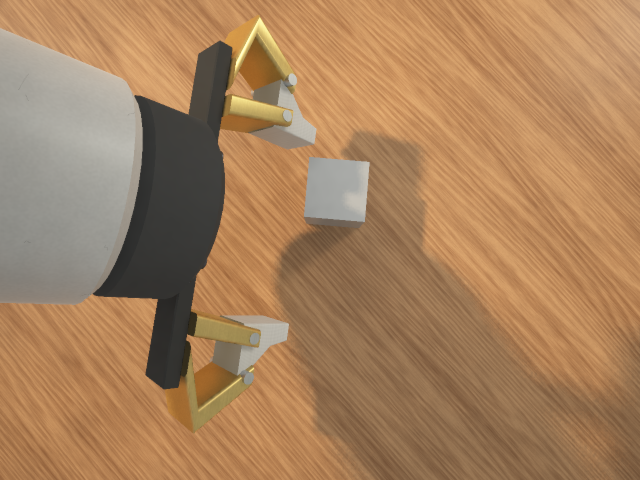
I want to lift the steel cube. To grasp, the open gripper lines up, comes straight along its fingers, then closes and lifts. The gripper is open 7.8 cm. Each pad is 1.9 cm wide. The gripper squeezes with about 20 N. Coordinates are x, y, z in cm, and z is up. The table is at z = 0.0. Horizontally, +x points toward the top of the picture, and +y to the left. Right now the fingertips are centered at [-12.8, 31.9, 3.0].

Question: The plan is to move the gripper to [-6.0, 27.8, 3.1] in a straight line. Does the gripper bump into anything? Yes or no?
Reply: Yes
